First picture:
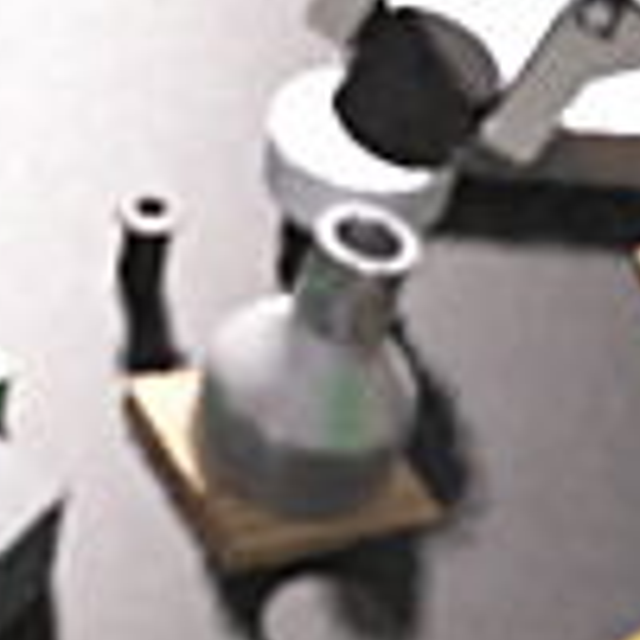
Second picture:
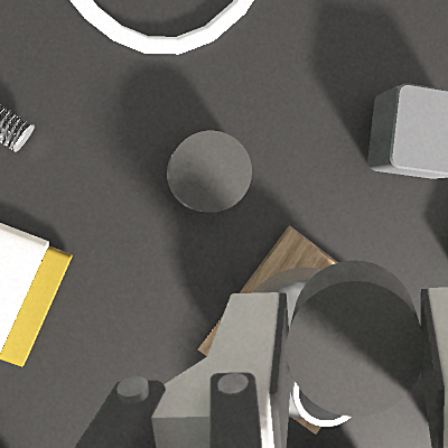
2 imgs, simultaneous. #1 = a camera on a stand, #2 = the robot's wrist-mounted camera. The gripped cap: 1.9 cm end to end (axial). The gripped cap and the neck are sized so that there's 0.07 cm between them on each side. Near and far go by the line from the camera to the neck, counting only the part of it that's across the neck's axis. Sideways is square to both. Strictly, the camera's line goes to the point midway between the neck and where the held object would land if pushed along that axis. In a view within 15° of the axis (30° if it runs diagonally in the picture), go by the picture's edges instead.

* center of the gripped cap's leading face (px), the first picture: x=390, y=126
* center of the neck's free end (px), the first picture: x=369, y=238
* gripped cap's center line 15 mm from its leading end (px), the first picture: x=430, y=65
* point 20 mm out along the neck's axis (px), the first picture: x=401, y=157
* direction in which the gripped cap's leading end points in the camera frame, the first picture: [-0.32, 0.68, 0.66]
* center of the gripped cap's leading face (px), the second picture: x=354, y=320
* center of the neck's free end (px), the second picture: x=328, y=391
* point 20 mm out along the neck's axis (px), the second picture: x=340, y=420
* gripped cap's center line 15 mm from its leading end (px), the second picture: x=355, y=343
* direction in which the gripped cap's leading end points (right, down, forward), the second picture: [0.01, -0.06, 1.00]
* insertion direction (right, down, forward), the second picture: [-0.15, -0.05, 0.99]
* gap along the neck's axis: 46 mm
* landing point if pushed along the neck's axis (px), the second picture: x=322, y=275
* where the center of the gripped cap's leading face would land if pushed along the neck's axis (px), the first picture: x=314, y=320
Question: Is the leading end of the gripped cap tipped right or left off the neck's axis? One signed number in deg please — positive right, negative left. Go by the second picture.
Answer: +9
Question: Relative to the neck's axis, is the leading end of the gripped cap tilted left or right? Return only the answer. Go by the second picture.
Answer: right
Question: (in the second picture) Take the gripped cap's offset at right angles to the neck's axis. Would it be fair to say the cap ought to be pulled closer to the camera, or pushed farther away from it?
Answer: pushed
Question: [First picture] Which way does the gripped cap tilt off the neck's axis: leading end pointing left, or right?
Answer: left
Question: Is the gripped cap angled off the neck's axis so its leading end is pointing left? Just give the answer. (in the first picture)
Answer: yes
